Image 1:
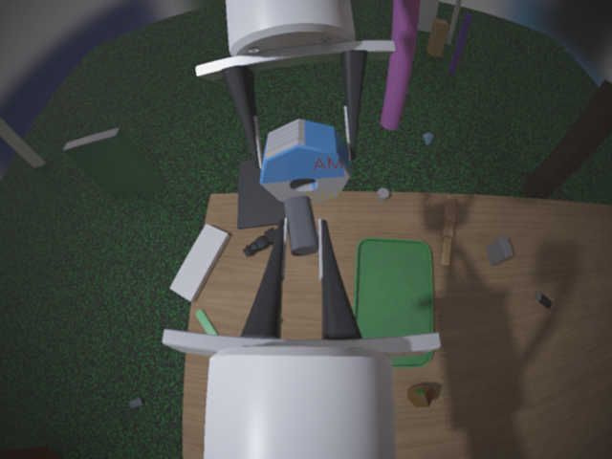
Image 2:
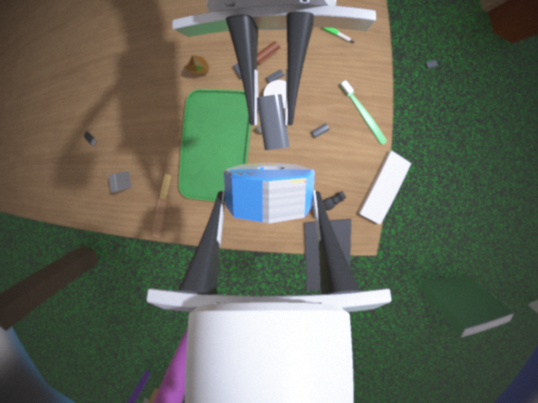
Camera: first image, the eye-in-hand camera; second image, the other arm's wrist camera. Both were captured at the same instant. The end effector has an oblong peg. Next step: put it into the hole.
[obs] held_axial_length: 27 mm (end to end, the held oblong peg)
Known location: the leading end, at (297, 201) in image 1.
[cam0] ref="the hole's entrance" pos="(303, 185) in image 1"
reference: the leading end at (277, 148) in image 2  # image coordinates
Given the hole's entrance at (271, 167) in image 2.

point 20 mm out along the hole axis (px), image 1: (303, 217)
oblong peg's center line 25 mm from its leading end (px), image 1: (305, 246)
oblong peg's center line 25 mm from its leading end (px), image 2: (269, 100)
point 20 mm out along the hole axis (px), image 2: (271, 129)
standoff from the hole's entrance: 10 mm
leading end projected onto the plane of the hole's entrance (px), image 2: (276, 167)
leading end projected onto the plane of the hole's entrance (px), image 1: (297, 185)
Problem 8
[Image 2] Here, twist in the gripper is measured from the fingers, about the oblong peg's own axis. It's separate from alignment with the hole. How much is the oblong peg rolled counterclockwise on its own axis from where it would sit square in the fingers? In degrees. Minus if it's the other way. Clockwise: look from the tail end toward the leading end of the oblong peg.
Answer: 4
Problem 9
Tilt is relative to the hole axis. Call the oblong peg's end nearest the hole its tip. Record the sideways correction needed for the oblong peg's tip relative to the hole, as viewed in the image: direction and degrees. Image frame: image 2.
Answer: Left, 9°
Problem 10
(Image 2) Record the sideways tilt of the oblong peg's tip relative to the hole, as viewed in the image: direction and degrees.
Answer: Right, 9°
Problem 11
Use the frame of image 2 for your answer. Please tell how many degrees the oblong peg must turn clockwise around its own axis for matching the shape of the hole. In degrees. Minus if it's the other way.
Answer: -5
